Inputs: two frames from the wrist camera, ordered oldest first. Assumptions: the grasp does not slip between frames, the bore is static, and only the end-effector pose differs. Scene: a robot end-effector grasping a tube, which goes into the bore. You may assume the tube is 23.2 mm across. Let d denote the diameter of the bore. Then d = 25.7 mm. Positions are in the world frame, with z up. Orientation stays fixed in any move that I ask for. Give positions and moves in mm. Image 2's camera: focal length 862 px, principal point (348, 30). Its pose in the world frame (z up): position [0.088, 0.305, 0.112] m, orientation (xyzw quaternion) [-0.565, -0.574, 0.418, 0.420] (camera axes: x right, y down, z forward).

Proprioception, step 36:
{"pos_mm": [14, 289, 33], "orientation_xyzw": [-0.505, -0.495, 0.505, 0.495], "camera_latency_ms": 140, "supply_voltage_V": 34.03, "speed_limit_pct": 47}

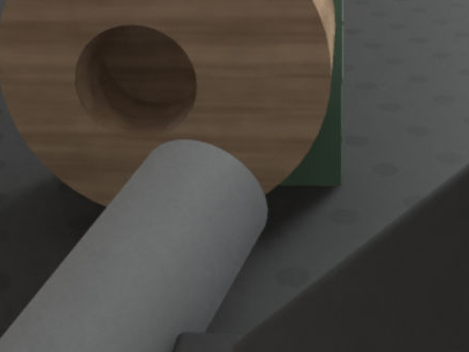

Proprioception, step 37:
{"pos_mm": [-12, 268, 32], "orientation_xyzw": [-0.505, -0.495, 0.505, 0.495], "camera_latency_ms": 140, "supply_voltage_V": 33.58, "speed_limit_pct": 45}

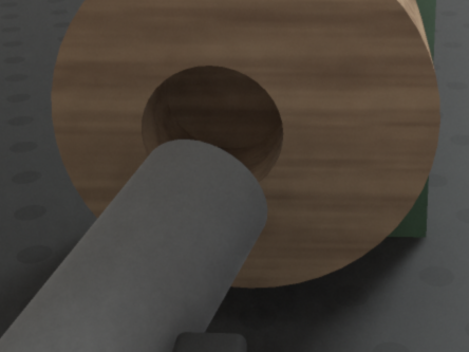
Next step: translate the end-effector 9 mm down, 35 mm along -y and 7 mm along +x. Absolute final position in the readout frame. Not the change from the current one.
[-5, 233, 23]
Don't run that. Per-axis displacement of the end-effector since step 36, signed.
[-26, -21, -1]
